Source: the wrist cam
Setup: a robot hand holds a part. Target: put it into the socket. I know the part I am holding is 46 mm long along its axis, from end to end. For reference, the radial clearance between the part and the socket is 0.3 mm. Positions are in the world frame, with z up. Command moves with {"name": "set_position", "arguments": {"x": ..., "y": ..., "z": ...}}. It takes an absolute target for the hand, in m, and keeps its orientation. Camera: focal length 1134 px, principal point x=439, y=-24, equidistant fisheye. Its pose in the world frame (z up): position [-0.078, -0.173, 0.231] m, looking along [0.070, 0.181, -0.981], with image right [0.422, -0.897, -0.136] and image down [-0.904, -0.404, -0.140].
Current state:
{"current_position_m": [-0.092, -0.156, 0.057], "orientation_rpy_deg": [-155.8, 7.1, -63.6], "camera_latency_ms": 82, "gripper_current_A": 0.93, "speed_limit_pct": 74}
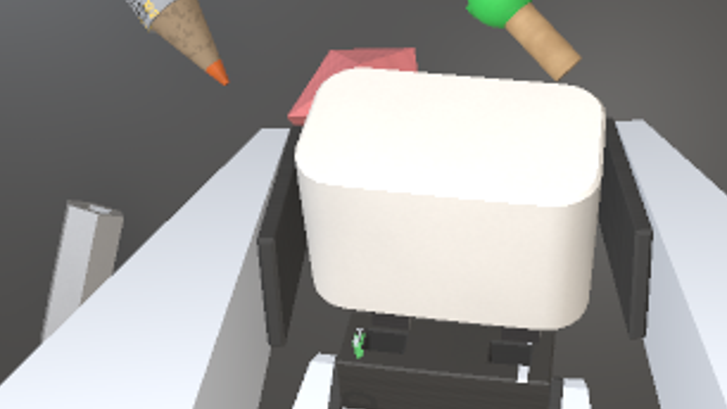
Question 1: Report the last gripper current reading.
0.93 A
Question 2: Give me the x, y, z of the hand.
[-0.092, -0.156, 0.057]
